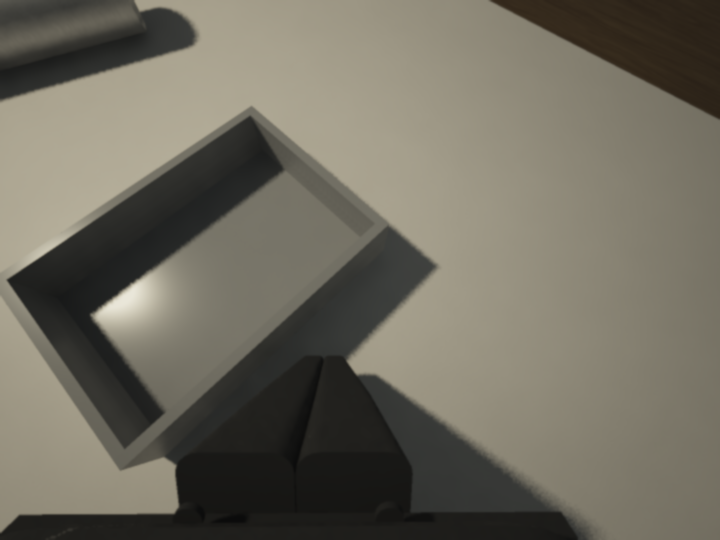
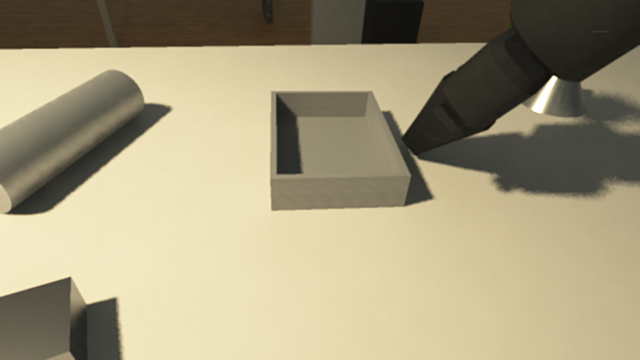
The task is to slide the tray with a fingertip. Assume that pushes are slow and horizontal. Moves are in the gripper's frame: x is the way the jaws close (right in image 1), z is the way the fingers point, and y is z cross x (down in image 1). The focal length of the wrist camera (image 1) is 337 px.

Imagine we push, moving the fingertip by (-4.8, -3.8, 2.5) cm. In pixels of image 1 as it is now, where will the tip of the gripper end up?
(213, 263)

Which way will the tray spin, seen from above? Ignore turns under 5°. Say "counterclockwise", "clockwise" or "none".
none
